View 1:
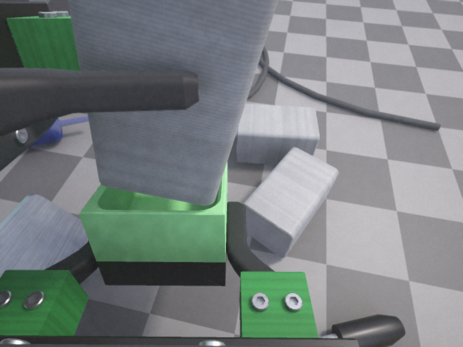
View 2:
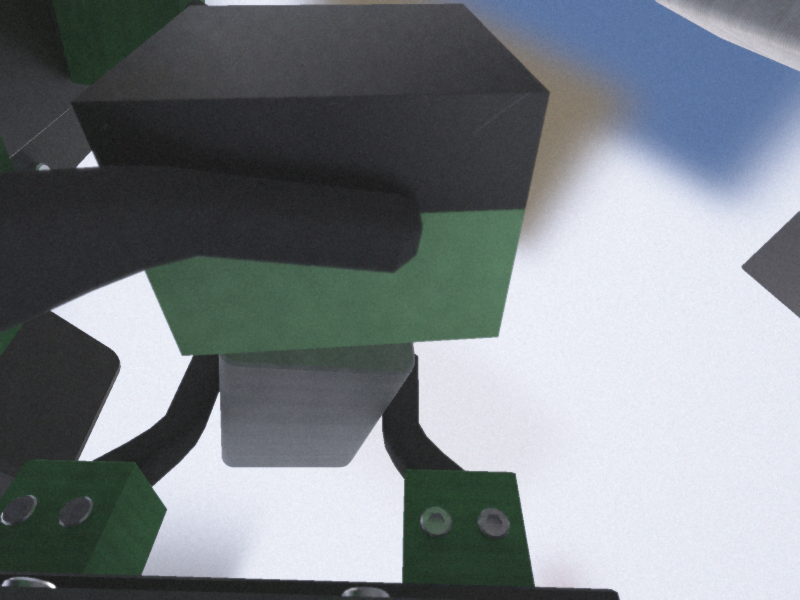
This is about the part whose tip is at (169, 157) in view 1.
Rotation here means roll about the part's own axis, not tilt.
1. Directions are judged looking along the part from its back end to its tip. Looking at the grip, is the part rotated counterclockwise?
No
